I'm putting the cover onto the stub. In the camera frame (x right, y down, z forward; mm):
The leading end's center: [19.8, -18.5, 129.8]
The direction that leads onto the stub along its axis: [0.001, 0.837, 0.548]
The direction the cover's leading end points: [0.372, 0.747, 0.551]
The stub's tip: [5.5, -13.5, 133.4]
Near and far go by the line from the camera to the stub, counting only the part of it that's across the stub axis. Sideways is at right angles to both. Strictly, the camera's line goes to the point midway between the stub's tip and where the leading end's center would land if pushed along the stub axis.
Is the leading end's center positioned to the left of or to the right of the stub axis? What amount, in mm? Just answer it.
14 mm right
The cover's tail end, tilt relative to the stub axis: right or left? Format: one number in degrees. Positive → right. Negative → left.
-21
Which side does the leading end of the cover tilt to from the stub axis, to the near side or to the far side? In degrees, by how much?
6° to the far side
